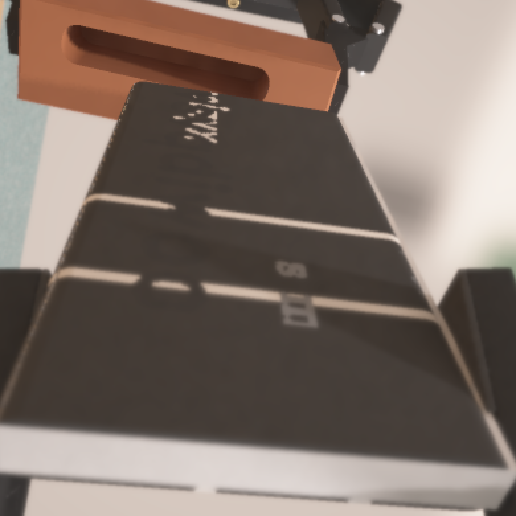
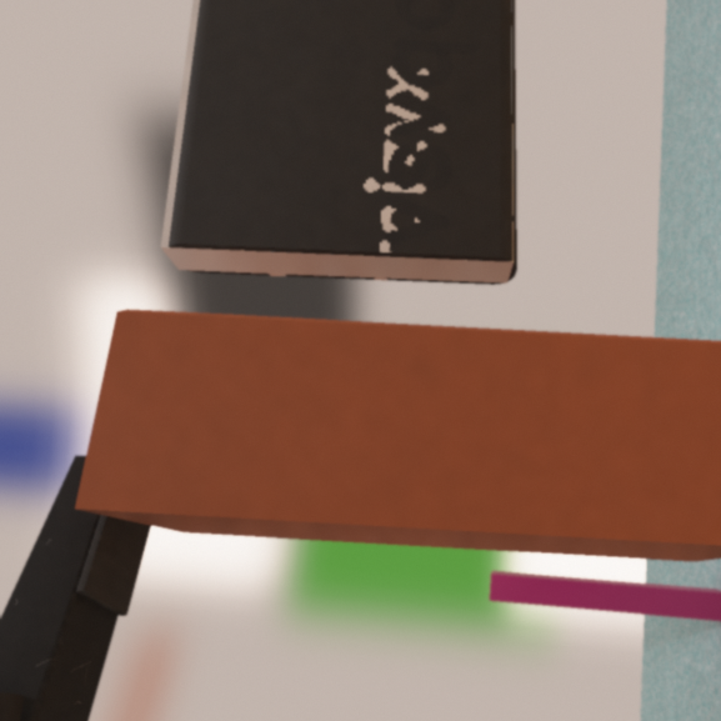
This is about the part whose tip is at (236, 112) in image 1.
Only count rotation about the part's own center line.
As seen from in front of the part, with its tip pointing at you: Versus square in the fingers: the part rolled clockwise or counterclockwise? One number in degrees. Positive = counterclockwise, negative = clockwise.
10

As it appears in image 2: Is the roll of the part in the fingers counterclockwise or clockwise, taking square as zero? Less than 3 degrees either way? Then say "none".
counterclockwise

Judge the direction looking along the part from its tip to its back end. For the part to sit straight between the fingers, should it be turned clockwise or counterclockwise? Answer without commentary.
clockwise

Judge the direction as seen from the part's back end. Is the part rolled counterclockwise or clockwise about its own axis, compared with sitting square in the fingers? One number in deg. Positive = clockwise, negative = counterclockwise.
10
